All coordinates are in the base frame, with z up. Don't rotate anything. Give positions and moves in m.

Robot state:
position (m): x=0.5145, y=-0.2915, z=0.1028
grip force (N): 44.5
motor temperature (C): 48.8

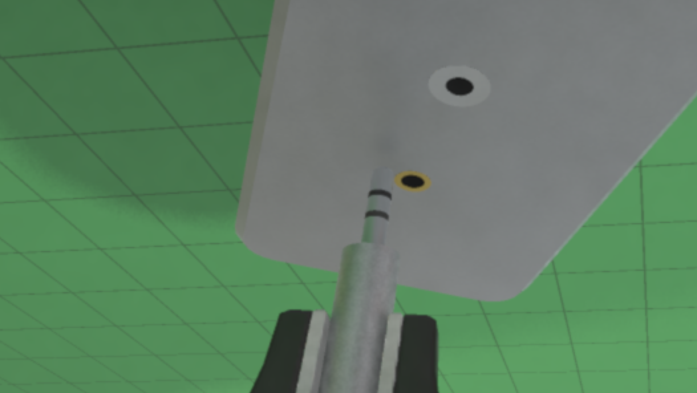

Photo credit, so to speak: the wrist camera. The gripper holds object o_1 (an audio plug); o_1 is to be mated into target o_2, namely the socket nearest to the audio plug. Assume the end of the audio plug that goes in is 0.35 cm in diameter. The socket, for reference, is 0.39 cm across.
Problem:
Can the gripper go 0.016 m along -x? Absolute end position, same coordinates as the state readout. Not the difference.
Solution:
x=0.4985, y=-0.2915, z=0.1028
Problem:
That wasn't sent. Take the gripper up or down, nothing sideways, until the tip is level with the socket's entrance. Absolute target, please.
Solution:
x=0.5145, y=-0.2915, z=0.1007
